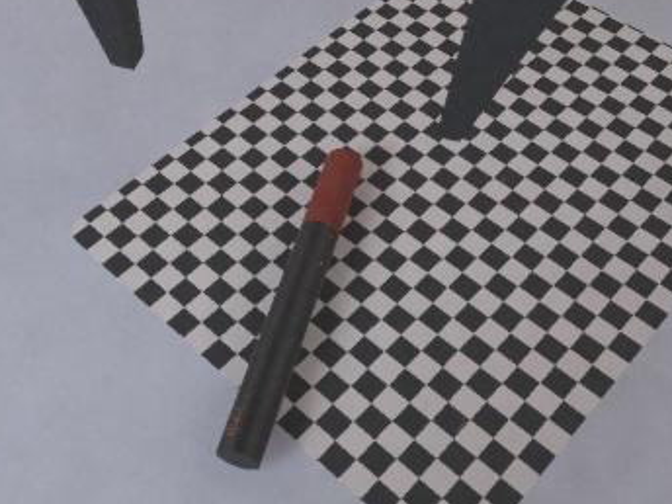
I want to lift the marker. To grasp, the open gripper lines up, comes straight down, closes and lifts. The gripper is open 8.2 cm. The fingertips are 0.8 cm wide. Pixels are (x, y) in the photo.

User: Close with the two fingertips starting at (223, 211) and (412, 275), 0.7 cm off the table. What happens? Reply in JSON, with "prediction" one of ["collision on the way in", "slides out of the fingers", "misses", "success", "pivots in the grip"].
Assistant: {"prediction": "success"}
